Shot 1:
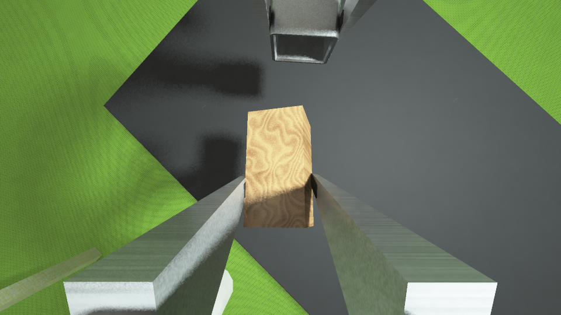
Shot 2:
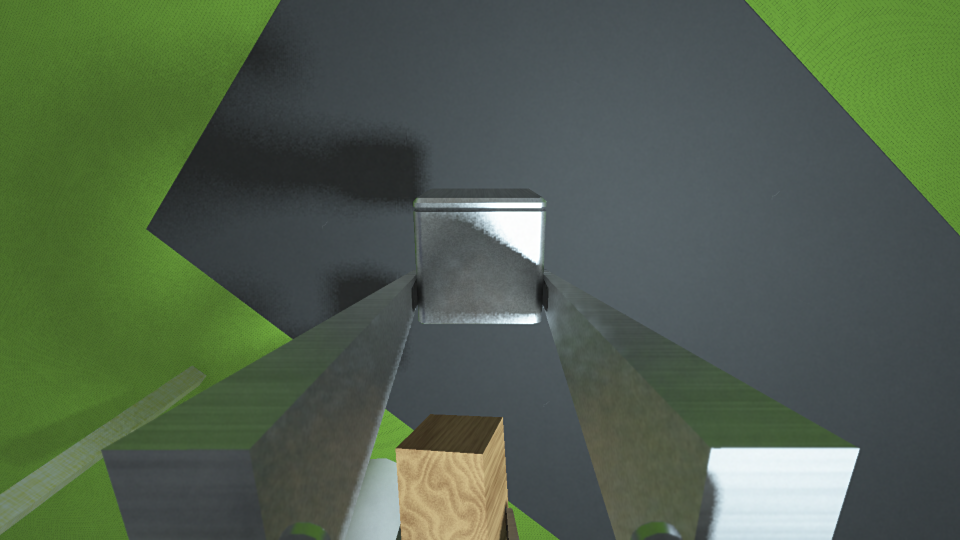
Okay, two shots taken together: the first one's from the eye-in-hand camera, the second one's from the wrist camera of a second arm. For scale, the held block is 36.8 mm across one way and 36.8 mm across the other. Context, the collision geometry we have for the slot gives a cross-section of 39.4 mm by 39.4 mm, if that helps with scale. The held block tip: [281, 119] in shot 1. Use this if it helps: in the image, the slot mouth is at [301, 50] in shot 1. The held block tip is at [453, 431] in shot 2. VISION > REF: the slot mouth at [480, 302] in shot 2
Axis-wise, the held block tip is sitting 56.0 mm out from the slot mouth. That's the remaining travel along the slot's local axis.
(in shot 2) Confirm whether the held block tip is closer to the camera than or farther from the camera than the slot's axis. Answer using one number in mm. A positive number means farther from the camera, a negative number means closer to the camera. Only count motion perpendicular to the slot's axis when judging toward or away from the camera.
-11.4
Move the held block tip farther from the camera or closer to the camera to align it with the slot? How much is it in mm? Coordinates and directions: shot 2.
11.4 mm farther
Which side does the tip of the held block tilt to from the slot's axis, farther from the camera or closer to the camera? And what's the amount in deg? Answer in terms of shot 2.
15 deg farther
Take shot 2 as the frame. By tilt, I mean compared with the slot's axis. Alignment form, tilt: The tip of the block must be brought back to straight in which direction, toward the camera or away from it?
The tip must be brought back 15° toward the camera.
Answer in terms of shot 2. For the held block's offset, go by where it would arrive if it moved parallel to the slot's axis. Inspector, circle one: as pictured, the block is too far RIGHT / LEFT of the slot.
Left
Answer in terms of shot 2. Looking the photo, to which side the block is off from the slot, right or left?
Left
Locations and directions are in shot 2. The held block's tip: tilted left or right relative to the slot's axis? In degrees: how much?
3 deg left
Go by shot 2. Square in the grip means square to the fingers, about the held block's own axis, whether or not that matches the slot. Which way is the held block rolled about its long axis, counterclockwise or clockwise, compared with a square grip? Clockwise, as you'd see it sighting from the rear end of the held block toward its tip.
Counterclockwise
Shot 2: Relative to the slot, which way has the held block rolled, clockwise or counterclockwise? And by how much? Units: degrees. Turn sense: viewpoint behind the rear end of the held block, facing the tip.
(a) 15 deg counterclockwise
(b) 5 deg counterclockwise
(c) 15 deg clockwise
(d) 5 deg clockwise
a
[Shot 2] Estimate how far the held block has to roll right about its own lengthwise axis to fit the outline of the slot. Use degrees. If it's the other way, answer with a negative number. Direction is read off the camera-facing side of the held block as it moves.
15
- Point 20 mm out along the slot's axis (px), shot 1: [299, 76]
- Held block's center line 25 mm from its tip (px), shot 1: [281, 153]
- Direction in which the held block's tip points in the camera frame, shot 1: [0.00, -0.97, 0.25]
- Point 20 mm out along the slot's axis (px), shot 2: [480, 344]
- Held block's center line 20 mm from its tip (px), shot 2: [455, 476]
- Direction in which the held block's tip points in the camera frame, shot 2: [-0.06, -1.00, -0.01]
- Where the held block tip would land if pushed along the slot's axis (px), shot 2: [450, 312]
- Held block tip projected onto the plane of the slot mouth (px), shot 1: [286, 42]
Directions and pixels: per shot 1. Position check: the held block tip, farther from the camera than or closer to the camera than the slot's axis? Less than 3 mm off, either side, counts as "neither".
Closer
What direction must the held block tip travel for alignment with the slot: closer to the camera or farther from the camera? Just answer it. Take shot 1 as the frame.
Farther
